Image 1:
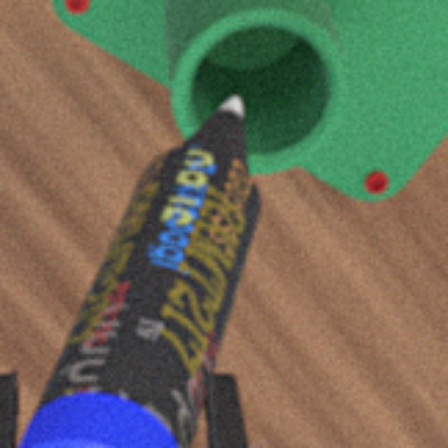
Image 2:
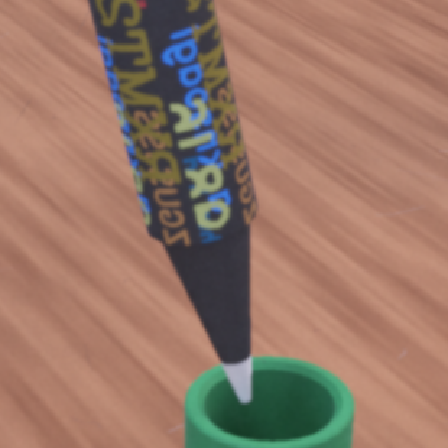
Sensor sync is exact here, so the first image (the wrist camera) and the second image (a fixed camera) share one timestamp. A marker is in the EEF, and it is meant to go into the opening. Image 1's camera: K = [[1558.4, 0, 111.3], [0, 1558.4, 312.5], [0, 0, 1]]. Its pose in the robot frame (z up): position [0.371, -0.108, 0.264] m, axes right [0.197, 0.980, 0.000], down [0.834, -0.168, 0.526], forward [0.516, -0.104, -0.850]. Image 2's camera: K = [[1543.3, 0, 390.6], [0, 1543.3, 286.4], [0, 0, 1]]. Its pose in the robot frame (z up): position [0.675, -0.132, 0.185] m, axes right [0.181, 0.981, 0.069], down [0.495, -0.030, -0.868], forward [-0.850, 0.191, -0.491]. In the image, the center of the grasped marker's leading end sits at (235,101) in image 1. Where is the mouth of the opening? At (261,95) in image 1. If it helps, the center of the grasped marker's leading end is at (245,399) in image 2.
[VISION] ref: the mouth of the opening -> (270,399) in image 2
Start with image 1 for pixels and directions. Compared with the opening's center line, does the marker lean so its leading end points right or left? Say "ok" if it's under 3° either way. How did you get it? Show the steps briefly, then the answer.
Leading end at (235,101)
50 mm back along its center line: (175,264)
If it were straight, that would be at (262,267)
The difference has a component of 85.6 px left
At about 8.04 px/mm, that's 85.6 / 8.04 = 10.6 mm
Its rear end leans asin(10.6 / 50) = 12° that way, so its leading end points right
Final answer: right
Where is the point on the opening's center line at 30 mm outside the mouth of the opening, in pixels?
(279,185)
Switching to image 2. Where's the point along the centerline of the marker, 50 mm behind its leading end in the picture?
(177,113)
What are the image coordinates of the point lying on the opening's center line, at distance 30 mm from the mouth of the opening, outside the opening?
(276,234)
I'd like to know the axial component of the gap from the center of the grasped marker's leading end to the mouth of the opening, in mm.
0.3 mm
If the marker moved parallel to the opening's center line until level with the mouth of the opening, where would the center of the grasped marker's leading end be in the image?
(245,401)
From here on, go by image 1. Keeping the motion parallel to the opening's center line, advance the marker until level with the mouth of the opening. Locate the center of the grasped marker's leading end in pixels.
(235,100)
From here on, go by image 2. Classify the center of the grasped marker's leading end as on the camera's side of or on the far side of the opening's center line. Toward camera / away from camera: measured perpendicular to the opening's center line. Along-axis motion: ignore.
camera's side
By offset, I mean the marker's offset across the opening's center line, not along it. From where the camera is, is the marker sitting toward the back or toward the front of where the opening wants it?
front
